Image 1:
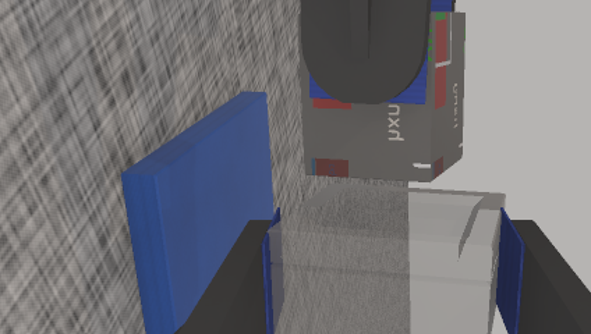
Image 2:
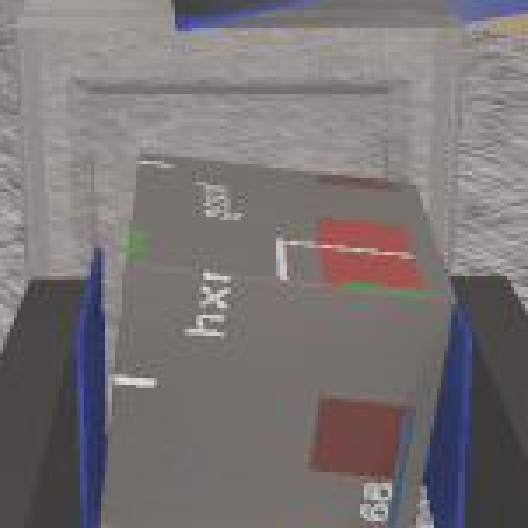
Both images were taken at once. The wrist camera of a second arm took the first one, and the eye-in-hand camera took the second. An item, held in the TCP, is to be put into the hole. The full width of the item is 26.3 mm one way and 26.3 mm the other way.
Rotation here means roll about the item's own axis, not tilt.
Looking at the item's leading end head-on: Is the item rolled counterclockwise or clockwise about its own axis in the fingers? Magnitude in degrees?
7° counterclockwise
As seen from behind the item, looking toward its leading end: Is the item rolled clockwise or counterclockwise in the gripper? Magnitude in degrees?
7° clockwise
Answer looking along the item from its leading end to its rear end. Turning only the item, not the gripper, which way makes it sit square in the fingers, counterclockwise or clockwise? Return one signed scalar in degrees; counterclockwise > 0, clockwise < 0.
-7
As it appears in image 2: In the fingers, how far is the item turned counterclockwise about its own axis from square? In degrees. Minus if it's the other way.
-7
